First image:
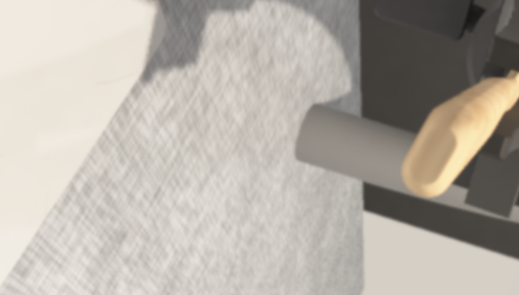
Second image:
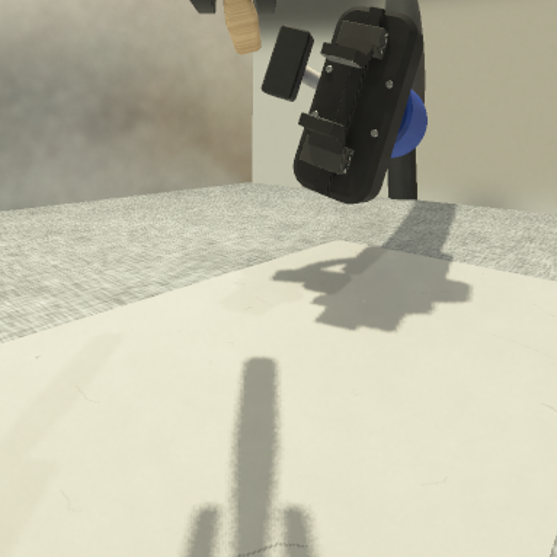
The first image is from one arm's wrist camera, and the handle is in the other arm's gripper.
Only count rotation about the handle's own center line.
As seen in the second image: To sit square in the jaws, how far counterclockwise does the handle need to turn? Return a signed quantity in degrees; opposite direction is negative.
-13
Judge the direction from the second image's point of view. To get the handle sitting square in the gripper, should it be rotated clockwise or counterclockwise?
Clockwise
